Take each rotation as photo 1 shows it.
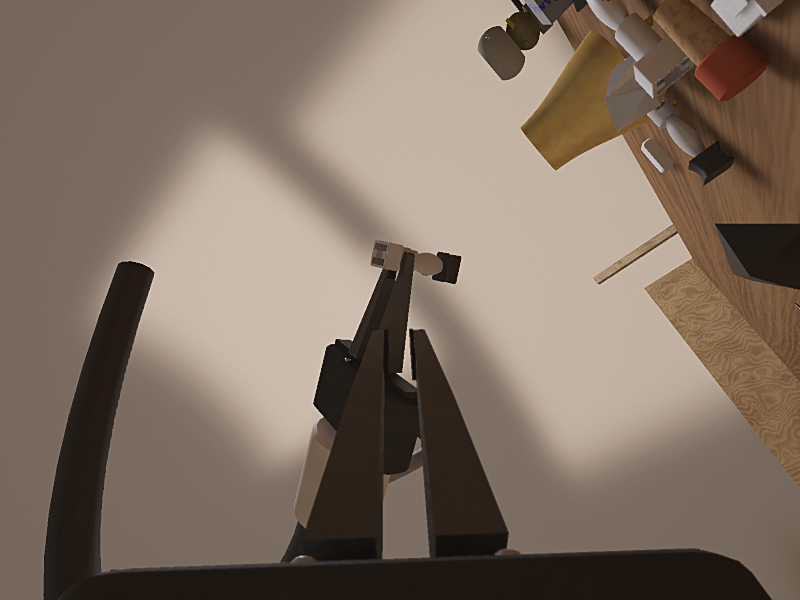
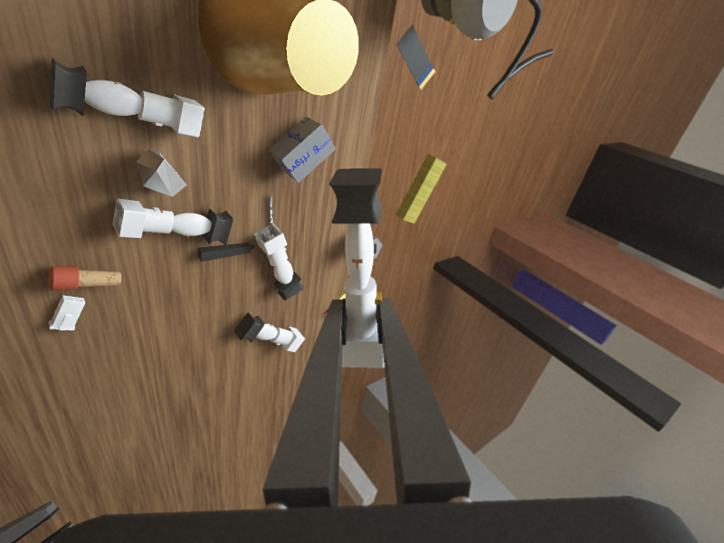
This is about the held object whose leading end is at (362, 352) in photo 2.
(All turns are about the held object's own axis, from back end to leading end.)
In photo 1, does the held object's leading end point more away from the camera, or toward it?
Toward

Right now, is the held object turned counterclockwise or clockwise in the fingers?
Counterclockwise
